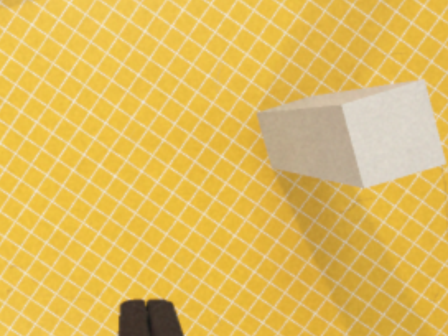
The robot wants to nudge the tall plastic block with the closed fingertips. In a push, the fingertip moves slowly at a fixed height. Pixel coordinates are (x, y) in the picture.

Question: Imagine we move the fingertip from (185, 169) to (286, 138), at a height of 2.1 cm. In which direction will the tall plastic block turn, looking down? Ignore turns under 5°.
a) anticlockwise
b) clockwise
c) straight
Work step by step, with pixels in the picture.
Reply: In the picture, it goes mostly right.
The center of mass is at (331, 133). Projected to the push's height, it's at (304, 132).
The push's line passes through the center of mass.
Pushing right, through the center of mass, slides it with almost no turn.
Answer: c
